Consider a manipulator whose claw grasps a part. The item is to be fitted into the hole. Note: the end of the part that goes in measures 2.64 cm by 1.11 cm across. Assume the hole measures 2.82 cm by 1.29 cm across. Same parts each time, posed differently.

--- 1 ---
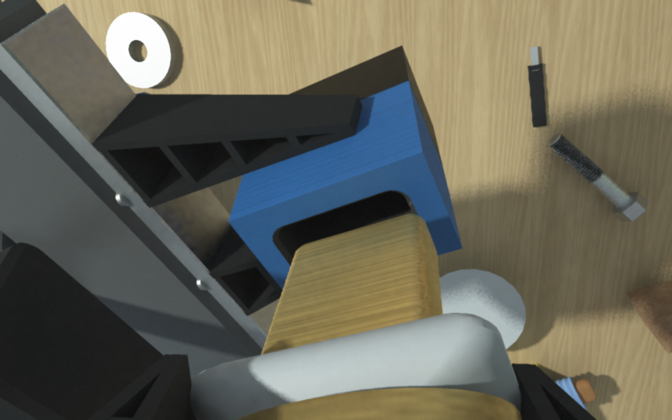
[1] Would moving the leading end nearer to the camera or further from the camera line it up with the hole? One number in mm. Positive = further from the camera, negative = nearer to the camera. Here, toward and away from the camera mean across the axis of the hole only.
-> +1

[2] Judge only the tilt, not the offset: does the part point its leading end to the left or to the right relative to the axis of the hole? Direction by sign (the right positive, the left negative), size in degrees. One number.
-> +5

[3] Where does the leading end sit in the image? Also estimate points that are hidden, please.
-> (364, 251)

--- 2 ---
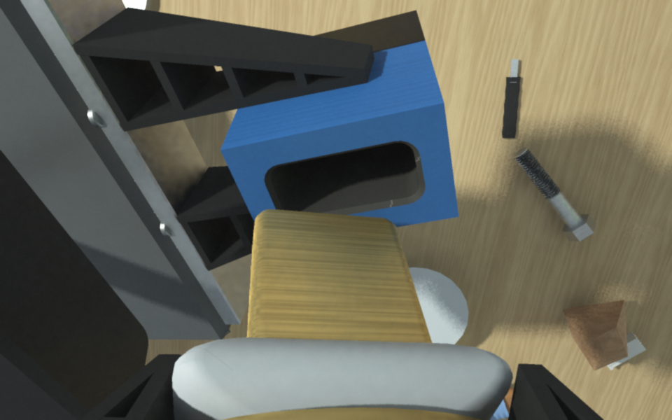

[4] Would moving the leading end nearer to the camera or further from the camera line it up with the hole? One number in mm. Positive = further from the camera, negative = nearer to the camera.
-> -7

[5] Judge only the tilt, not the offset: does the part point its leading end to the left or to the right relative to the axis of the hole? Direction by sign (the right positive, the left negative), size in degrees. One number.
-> -8

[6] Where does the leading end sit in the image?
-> (323, 235)

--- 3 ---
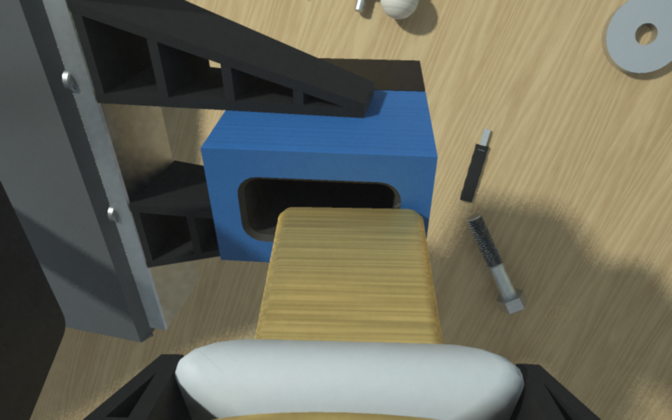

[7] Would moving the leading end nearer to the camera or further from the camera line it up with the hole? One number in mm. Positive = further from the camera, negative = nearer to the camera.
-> -2

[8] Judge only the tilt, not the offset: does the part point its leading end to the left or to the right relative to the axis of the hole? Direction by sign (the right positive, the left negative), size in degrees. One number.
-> -3

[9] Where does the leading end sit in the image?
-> (350, 229)

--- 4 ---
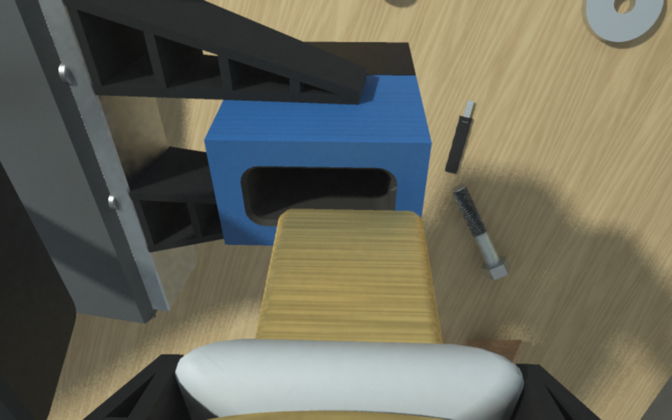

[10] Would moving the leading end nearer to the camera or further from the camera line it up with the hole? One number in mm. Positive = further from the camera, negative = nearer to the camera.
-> -2

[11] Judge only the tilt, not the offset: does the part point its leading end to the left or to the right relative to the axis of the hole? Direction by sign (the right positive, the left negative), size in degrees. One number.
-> 0

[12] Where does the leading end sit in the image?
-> (350, 231)

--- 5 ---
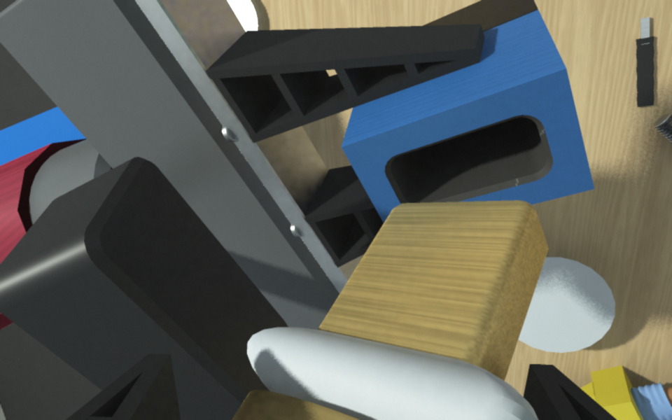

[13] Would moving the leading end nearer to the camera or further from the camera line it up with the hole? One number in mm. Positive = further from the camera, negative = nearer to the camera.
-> -2

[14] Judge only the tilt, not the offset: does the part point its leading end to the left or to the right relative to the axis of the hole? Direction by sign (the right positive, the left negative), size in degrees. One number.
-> +21

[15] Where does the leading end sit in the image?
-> (466, 224)

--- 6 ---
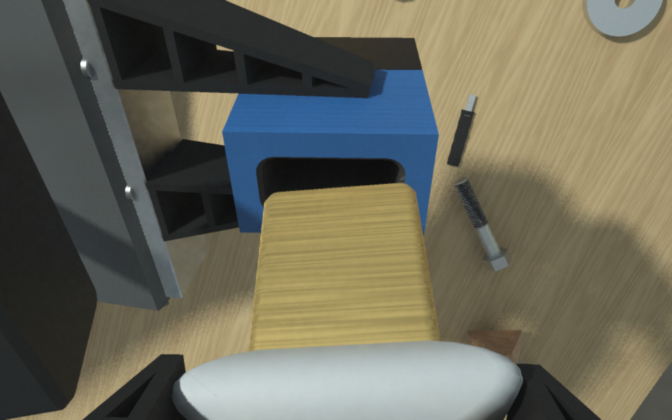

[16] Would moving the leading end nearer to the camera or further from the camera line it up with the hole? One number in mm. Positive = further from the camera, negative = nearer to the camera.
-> +5

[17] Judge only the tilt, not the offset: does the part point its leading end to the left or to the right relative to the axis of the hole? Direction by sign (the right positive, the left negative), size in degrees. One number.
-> -3

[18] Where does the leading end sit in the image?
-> (341, 207)

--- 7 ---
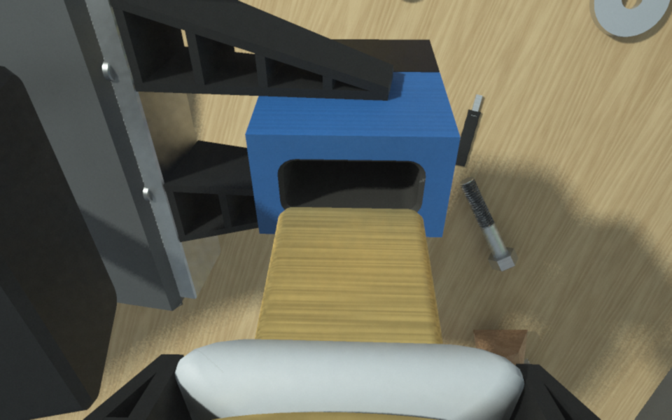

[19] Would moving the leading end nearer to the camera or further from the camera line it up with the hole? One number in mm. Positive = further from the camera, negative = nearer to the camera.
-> 0

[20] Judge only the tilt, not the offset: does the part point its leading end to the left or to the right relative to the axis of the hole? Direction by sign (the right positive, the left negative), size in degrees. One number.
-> 0

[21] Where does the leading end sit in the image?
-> (350, 229)

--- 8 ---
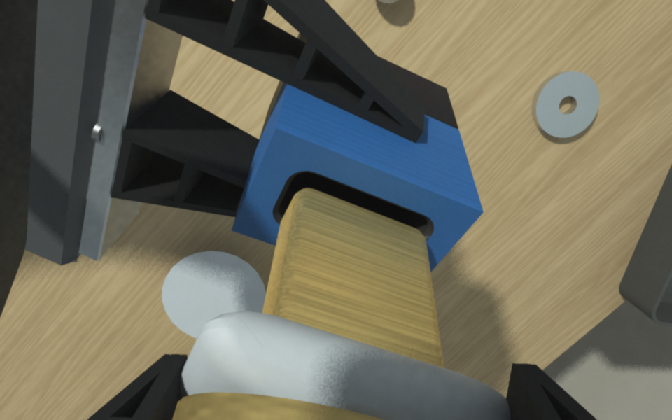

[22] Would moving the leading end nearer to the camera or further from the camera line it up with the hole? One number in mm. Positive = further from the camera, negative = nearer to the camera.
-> 0

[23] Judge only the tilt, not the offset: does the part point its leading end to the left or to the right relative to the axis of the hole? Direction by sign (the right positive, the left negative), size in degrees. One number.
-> 0

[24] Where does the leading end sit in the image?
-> (353, 228)
